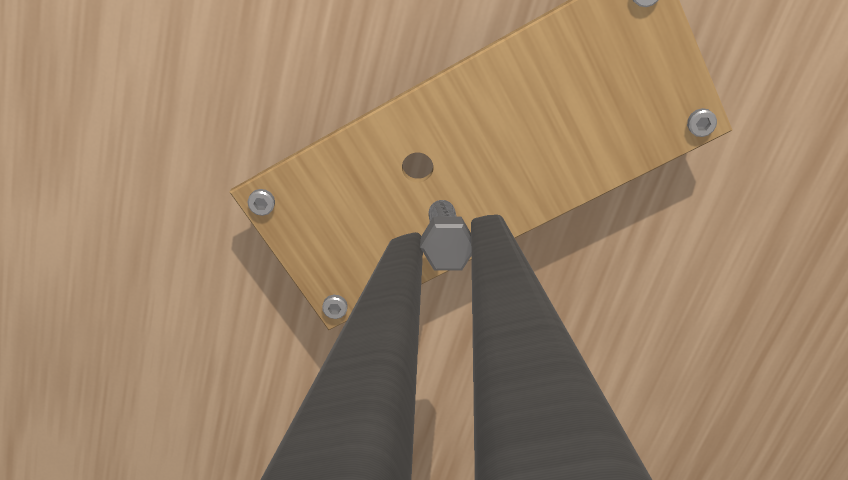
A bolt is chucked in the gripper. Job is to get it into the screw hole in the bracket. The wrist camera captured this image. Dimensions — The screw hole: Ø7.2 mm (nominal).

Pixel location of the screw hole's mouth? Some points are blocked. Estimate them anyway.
[417, 167]

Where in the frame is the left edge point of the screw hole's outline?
[401, 167]

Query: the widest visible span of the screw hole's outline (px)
32 px

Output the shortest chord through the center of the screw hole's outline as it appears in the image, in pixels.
30 px

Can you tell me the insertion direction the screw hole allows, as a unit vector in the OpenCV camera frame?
[0.01, -0.43, 0.90]

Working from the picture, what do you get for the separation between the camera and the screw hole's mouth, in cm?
17.9 cm

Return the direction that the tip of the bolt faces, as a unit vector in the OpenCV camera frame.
[-0.04, -0.33, 0.94]

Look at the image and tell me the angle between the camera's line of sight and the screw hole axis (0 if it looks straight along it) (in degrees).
20 degrees

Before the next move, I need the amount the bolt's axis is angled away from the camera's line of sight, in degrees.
17 degrees

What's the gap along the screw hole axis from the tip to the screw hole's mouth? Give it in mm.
11.5 mm

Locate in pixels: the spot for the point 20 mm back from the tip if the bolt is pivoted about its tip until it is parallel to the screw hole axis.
[443, 252]

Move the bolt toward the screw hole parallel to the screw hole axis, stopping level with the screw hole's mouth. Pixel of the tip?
[441, 192]

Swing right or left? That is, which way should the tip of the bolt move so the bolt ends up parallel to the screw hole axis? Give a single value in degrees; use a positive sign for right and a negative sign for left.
+2

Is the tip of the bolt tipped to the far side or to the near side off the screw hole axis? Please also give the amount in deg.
Far side, 6 degrees

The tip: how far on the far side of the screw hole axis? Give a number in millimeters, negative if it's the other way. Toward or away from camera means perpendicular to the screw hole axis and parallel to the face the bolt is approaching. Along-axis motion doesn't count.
+6.1
